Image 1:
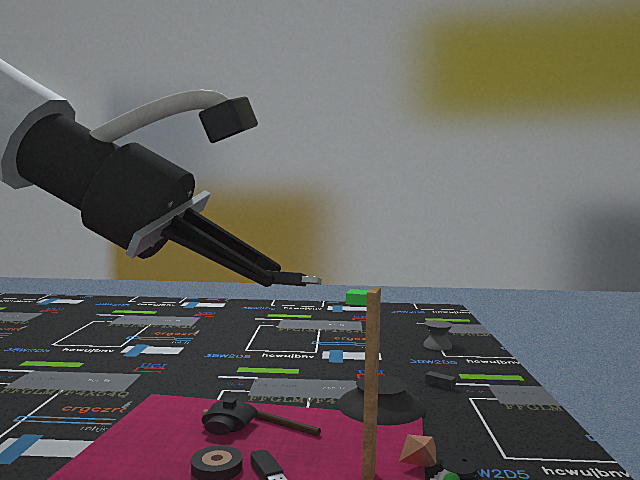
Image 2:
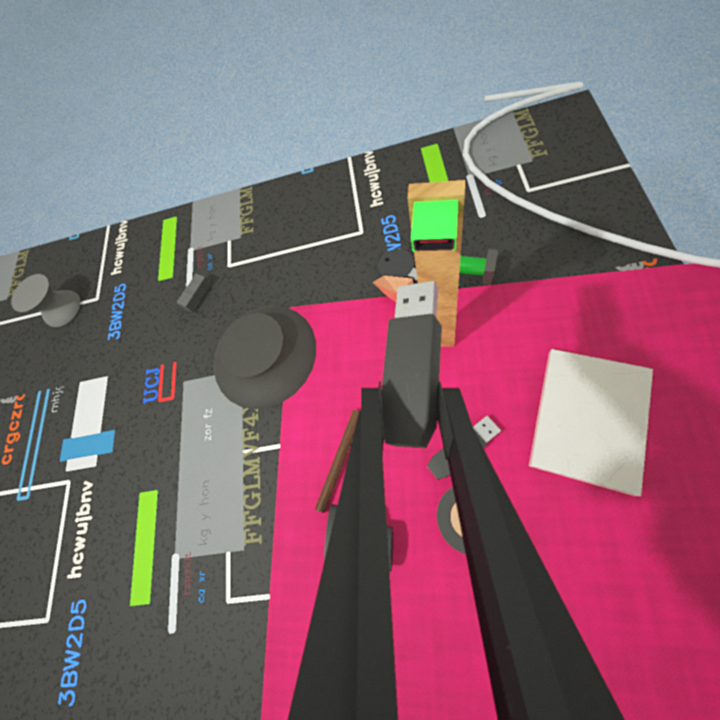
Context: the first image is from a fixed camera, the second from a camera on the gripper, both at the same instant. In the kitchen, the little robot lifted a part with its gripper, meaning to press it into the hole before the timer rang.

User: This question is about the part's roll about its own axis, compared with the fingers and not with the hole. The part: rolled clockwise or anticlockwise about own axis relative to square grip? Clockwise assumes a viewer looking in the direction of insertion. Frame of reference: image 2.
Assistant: Anticlockwise
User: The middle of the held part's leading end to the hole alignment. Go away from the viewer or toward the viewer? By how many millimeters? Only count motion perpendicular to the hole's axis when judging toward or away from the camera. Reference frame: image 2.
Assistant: Away, 8.8 mm
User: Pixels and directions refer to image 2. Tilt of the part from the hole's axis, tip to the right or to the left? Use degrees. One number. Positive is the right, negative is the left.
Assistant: 0
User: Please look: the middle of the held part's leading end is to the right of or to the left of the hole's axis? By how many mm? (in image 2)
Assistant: Left, 4.2 mm
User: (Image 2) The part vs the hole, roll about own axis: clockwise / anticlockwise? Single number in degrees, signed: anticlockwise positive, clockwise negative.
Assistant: 17
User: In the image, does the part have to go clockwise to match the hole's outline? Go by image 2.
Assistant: Yes.
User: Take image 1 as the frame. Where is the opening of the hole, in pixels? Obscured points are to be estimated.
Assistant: [347, 296]
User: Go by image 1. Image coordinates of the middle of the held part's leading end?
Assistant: [319, 280]
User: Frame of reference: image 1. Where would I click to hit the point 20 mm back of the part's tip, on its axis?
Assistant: [293, 279]
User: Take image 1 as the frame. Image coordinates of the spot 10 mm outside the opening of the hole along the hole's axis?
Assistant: [334, 295]
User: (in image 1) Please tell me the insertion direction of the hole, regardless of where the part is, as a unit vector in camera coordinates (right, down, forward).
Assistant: [0.96, 0.05, -0.28]
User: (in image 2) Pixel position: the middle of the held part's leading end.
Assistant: [417, 286]
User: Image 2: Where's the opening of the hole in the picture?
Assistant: [433, 244]
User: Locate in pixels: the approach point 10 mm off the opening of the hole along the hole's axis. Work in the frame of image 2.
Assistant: [432, 269]
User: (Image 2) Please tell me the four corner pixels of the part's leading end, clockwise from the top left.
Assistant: [397, 286], [434, 280], [438, 287], [402, 293]
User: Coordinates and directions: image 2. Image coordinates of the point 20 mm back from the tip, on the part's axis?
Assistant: [413, 346]
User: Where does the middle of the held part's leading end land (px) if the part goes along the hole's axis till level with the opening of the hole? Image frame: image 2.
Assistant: [422, 228]
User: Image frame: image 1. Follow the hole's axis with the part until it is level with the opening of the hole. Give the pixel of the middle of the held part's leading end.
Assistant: [349, 282]
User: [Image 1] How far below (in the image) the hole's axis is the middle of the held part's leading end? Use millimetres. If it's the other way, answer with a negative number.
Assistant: -9.7
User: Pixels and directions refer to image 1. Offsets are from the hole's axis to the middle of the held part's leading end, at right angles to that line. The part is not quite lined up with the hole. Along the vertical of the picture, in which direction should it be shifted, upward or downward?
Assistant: Downward
